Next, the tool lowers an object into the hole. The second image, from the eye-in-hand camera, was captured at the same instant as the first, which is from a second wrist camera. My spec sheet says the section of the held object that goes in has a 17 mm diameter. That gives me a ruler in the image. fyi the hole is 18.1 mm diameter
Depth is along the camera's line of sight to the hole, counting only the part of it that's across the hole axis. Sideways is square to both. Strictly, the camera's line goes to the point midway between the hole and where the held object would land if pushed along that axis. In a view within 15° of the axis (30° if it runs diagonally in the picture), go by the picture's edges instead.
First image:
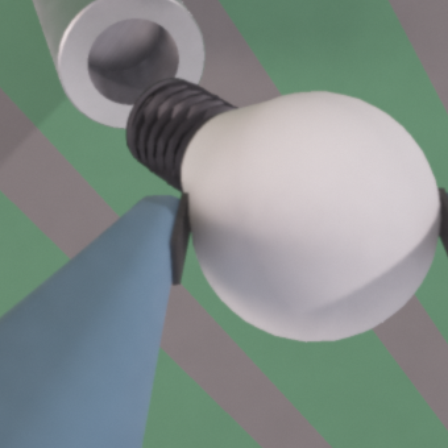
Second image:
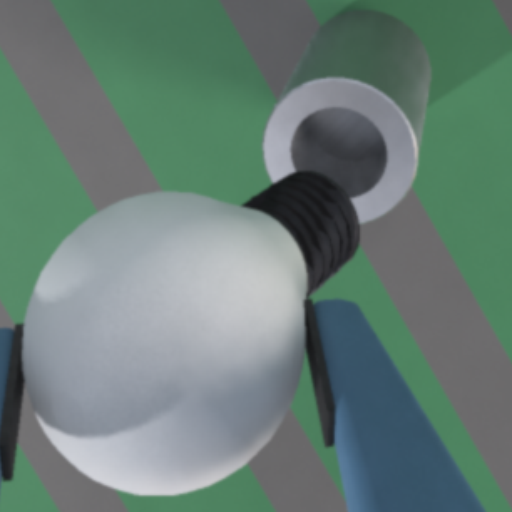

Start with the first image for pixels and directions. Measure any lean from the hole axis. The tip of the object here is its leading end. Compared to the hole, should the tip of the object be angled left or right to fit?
Right.
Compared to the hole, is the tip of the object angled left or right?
Left.
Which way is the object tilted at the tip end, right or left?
Left
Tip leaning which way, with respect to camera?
Toward the camera.
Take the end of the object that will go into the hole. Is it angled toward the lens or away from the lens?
Toward the lens
